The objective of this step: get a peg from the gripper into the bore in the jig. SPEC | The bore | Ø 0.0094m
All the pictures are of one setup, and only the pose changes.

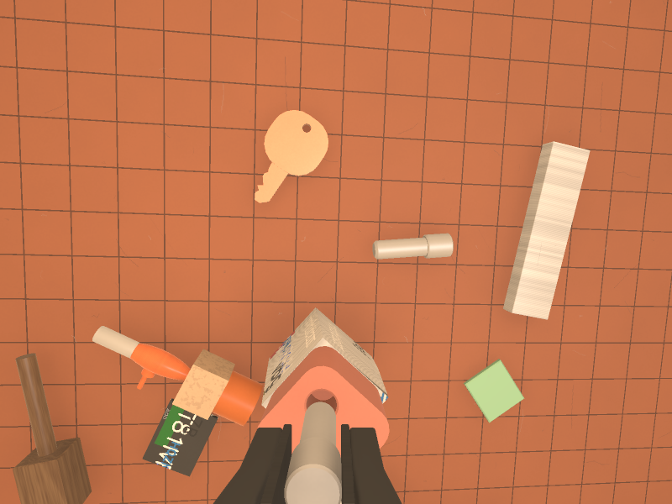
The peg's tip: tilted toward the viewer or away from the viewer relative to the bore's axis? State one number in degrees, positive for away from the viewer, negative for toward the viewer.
0
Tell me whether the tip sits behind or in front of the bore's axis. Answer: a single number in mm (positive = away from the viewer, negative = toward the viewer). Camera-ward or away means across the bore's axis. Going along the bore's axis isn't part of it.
0.0
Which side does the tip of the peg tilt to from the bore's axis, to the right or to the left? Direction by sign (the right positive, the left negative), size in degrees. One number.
0
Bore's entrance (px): (321, 406)
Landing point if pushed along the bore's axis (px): (321, 406)

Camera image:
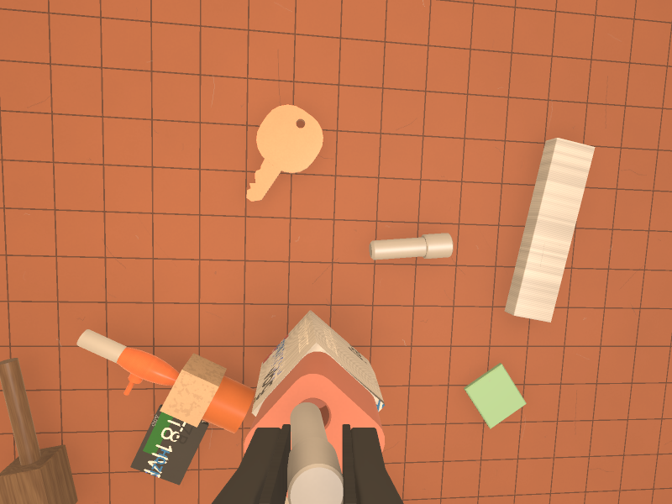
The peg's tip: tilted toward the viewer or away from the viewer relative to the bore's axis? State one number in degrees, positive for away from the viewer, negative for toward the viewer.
1
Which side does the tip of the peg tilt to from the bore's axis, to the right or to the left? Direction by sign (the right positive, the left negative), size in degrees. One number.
-8
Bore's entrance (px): (312, 416)
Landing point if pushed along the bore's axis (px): (305, 415)

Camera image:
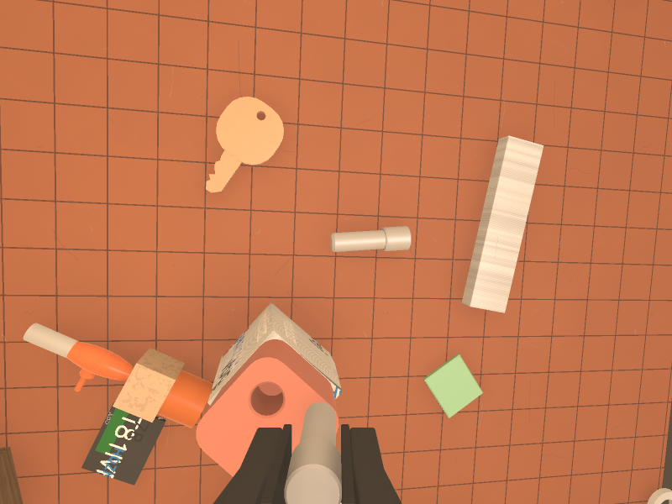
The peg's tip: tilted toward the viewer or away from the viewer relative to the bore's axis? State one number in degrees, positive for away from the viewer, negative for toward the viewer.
-1
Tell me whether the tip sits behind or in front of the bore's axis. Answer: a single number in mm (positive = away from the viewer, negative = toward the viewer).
3.0
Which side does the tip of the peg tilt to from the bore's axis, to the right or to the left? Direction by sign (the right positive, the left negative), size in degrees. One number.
4
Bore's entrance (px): (266, 400)
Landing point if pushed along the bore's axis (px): (320, 414)

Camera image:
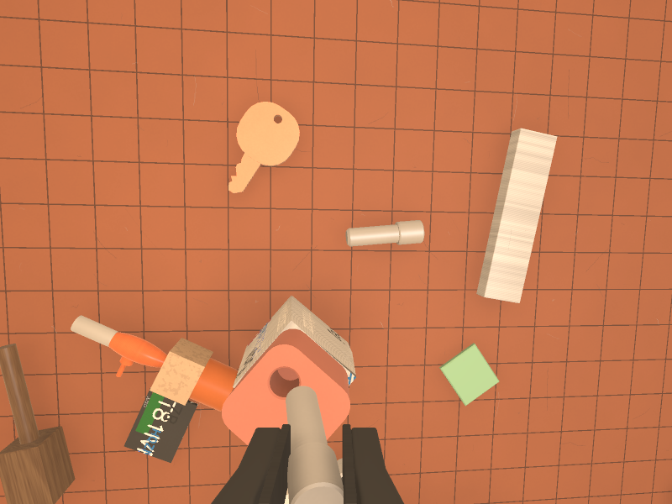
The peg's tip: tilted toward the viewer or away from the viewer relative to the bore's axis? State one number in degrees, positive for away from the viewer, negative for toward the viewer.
-10
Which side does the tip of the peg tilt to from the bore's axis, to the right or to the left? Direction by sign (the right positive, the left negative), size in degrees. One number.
-14
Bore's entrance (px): (284, 383)
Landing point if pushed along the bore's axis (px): (304, 383)

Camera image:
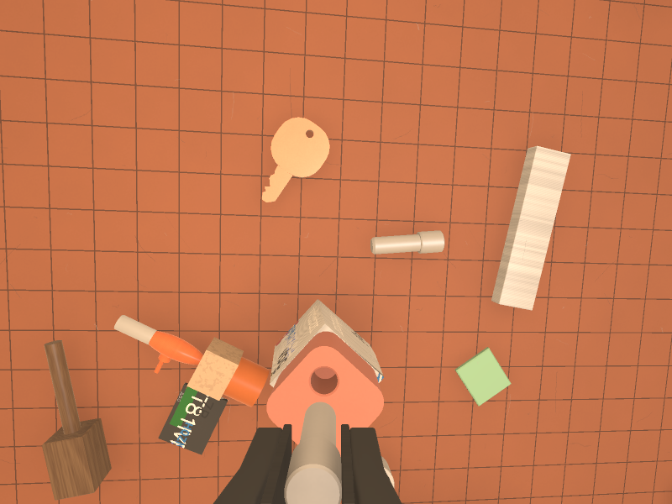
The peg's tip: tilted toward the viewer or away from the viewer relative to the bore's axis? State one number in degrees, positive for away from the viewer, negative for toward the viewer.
0
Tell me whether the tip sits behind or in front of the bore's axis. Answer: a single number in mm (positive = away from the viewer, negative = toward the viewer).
2.2
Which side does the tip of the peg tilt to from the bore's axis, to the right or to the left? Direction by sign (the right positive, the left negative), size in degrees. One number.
0
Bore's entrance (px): (324, 381)
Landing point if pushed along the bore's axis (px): (323, 387)

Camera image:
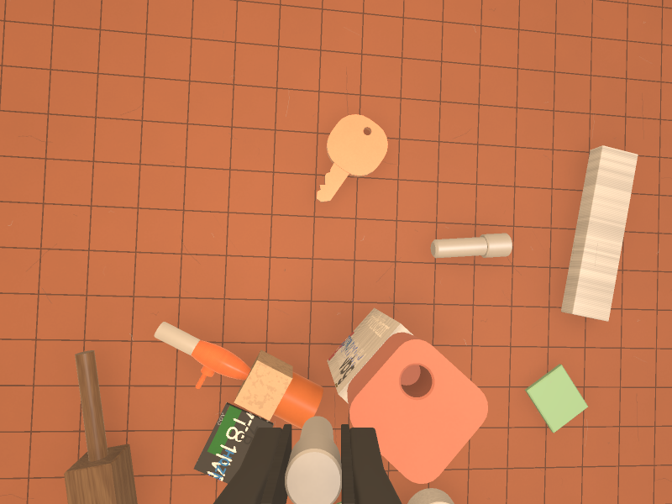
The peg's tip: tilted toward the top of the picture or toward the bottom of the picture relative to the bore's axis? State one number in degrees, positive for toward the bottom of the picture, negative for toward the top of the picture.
4
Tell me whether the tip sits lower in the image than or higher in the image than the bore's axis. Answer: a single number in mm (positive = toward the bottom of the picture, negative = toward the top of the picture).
13.3
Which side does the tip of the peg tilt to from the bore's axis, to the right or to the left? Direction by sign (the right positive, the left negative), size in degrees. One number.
-2
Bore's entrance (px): (416, 381)
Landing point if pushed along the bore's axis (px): (317, 428)

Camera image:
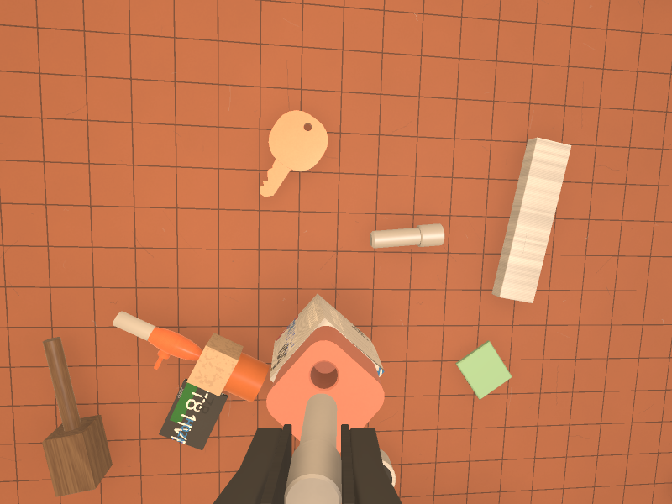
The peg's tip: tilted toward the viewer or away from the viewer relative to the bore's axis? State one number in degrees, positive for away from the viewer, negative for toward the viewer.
-6
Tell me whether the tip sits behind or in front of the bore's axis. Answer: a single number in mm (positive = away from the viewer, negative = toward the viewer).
1.4
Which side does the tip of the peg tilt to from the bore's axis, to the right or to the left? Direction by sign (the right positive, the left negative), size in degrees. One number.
0
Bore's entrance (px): (323, 375)
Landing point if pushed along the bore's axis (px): (324, 379)

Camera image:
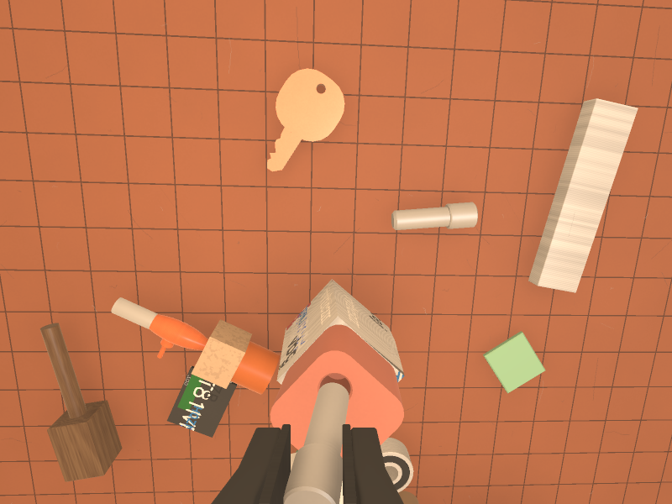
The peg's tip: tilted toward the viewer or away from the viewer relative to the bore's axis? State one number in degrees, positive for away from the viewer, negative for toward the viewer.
-10
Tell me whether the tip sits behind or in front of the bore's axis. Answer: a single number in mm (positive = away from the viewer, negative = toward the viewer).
-1.8
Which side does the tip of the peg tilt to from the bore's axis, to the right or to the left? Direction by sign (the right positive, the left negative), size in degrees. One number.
3
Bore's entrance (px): (335, 389)
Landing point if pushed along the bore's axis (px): (335, 384)
